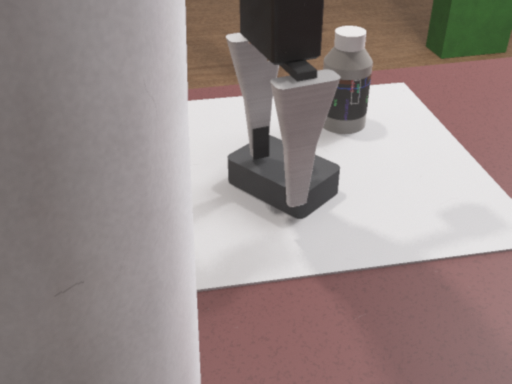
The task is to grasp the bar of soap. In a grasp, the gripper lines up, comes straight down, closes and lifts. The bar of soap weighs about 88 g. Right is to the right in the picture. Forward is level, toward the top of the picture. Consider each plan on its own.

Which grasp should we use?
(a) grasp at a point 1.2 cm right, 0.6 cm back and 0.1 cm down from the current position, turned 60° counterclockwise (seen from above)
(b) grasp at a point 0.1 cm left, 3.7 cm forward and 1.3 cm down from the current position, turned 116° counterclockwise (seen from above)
(b)

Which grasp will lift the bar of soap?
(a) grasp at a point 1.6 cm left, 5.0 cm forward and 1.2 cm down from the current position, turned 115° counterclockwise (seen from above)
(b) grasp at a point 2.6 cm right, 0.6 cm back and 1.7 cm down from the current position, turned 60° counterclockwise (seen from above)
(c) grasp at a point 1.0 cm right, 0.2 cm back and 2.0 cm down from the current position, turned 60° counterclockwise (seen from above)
(a)

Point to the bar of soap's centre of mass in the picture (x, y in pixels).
(282, 174)

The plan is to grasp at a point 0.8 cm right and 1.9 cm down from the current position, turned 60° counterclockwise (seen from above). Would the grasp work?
No

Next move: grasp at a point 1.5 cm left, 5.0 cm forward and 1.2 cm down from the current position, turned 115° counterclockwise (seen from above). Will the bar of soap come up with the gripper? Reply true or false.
true

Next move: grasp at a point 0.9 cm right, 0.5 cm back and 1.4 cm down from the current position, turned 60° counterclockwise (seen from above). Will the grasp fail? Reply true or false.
true

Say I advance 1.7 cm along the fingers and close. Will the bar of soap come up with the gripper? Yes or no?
No

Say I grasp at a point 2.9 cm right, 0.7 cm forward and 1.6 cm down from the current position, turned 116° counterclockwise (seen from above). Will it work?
Yes.

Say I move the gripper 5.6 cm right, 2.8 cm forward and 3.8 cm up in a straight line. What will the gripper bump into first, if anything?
Nothing

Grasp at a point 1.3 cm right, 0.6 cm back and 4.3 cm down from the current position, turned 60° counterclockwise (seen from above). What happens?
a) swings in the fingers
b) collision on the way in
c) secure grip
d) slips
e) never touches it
b

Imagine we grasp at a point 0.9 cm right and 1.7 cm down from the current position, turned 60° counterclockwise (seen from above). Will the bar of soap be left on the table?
Yes.

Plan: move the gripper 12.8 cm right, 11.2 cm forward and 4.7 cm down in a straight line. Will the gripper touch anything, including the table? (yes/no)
yes
